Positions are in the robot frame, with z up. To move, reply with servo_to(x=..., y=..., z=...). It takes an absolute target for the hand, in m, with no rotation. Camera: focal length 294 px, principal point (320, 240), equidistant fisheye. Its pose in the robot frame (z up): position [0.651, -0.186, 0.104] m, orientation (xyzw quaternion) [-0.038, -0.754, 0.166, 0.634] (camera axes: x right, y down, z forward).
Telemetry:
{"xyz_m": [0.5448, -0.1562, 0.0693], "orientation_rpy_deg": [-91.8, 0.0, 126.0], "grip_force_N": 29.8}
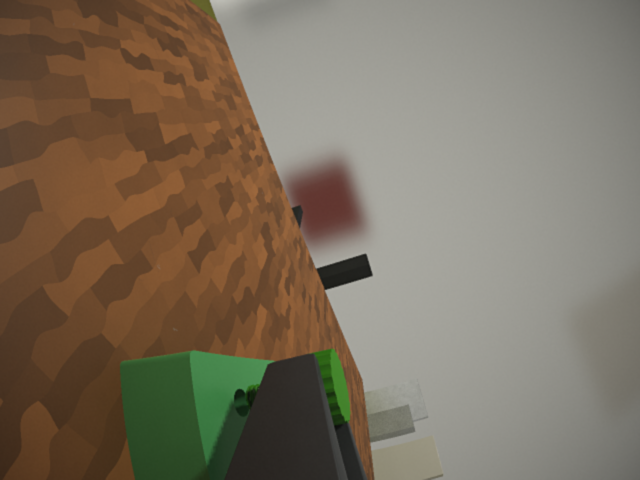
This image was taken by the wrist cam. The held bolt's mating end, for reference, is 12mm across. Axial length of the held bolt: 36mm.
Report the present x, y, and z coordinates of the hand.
[0.5448, -0.1562, 0.0693]

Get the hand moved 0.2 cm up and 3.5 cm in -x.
servo_to(x=0.5098, y=-0.1562, z=0.0713)

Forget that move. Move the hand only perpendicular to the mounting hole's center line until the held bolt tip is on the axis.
servo_to(x=0.5425, y=-0.1545, z=0.0693)
